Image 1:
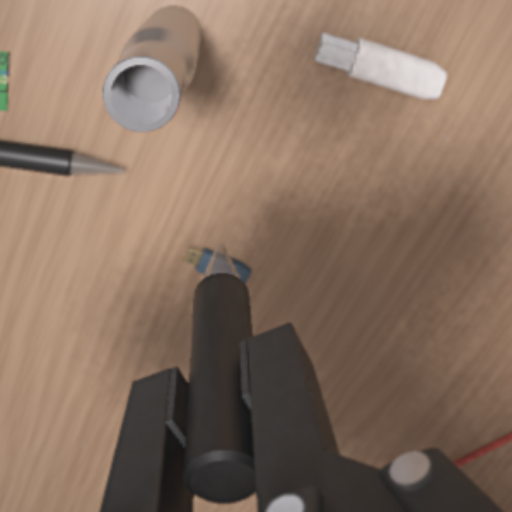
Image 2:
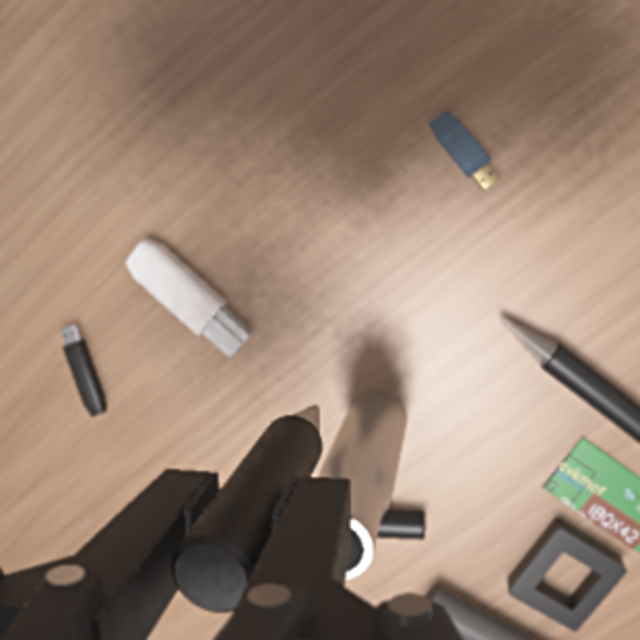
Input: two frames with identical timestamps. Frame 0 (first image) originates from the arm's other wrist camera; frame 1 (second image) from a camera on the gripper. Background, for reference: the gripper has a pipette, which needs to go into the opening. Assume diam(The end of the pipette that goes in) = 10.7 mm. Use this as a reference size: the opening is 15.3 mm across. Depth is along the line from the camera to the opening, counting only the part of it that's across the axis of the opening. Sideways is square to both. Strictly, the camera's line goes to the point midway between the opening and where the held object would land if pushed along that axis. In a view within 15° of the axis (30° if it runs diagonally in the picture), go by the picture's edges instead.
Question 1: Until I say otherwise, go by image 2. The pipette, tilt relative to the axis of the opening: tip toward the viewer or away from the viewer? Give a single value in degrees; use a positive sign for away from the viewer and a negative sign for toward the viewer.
0
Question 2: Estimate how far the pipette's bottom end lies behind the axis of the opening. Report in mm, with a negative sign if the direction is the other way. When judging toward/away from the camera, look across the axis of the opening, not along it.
-37
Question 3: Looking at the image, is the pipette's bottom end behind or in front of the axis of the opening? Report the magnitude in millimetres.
in front, 37 mm
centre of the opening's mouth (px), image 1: x=140, y=95
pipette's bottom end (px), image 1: x=220, y=247
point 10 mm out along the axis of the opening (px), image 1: x=135, y=105
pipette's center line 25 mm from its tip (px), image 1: x=221, y=300
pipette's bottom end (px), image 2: x=315, y=409
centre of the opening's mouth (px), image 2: x=335, y=548
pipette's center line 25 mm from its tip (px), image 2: x=291, y=447
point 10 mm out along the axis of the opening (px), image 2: x=329, y=566
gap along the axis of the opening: 12 mm
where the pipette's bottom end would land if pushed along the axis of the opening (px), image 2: x=323, y=394
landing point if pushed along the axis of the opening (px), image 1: x=220, y=226
